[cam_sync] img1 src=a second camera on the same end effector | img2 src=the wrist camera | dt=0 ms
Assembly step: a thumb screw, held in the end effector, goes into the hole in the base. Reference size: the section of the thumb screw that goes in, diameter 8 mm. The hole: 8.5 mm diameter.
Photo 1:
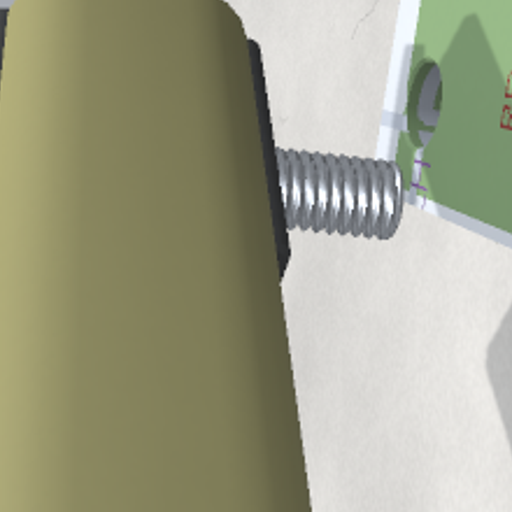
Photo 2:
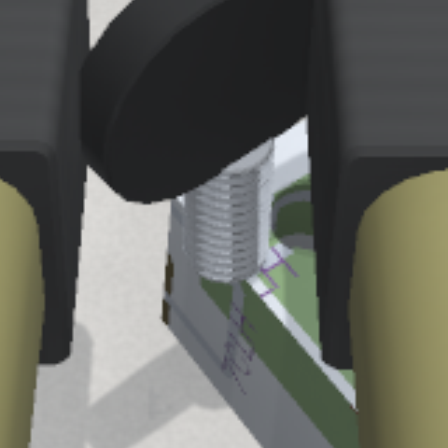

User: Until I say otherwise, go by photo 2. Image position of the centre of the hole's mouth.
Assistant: (312, 217)
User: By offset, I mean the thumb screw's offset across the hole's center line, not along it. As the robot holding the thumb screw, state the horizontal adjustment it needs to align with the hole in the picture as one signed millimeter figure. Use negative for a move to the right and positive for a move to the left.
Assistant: -7.6 mm
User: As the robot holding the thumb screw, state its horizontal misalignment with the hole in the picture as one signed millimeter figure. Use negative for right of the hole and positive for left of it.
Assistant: +7.6 mm
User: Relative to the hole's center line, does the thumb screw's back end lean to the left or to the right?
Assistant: Left
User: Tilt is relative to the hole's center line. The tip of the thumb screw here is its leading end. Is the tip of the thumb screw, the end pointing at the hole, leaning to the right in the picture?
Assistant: Yes
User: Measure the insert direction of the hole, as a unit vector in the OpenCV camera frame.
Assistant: [-0.06, 0.76, 0.64]
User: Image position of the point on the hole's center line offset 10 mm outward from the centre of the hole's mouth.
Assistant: (325, 149)
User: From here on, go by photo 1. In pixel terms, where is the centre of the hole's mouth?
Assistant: (421, 104)
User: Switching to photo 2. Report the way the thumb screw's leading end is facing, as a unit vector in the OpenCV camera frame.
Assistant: [-0.01, 0.78, 0.62]
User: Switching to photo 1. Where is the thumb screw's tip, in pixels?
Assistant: (391, 200)
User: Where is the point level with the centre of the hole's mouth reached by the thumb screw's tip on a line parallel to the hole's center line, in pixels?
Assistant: (401, 201)
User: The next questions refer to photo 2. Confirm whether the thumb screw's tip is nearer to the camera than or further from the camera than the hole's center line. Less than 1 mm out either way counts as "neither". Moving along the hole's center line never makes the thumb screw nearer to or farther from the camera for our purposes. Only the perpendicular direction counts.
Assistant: Nearer
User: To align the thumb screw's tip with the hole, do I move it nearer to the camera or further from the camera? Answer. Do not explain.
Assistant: Further
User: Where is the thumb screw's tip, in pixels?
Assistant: (225, 250)
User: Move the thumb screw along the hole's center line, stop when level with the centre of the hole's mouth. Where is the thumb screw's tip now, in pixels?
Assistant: (224, 257)
